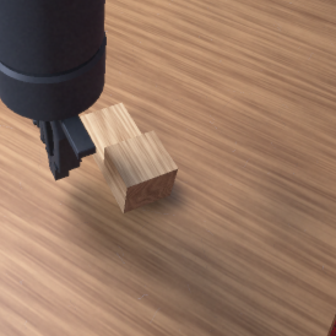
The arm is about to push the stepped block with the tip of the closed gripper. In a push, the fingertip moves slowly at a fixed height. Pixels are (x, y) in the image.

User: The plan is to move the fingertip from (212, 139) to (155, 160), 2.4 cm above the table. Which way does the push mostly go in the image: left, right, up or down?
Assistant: left

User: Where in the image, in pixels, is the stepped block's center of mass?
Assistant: (128, 158)

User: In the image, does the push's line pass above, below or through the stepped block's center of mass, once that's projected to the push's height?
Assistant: Below it

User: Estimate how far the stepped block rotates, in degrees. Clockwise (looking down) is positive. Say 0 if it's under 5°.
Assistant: 8
